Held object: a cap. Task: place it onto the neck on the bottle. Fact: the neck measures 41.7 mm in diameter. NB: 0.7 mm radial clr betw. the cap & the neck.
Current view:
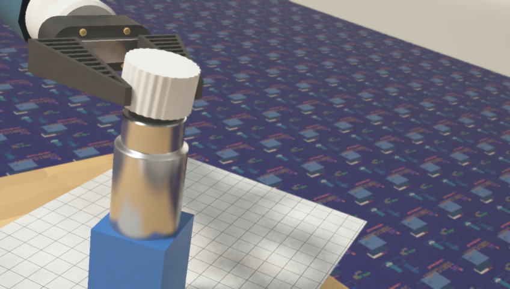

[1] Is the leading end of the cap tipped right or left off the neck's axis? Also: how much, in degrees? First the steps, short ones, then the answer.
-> Leading end at (155, 103)
20 mm back along its center line: (160, 75)
If it were straight, that would be at (157, 74)
The difference has a component of 3.2 px right
At about 1.59 px/mm, that's 3.2 / 1.59 = 2.0 mm
Its tail end leans asin(2.0 / 20) = 6° that way, so its leading end points left
=> left, 6°
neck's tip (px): (154, 113)
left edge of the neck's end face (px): (123, 110)
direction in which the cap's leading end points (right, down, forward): [-0.25, 0.87, 0.42]
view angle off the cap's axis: 67°
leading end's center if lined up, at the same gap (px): (155, 103)
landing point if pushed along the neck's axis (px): (154, 113)
